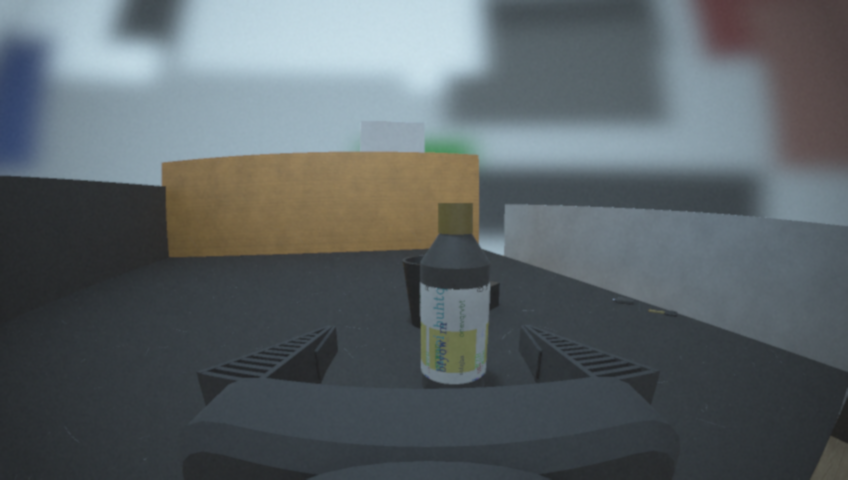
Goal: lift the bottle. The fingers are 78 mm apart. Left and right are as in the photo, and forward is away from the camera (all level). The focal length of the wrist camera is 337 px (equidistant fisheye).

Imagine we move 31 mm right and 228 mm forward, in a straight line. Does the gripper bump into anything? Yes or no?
Yes

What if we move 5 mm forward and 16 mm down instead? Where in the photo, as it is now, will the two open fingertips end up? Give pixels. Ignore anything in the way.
(342, 365) and (513, 365)

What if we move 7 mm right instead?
(352, 339) and (534, 337)
